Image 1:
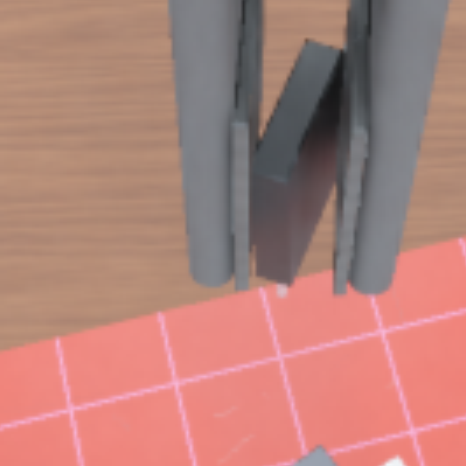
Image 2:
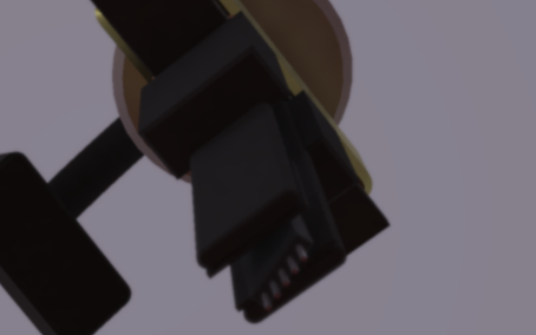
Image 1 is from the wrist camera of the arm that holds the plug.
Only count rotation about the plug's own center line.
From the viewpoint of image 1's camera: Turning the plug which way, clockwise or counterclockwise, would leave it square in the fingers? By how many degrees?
Counterclockwise, 18°
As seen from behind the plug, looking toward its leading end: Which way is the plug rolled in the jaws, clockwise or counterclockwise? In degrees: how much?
Clockwise, 18°
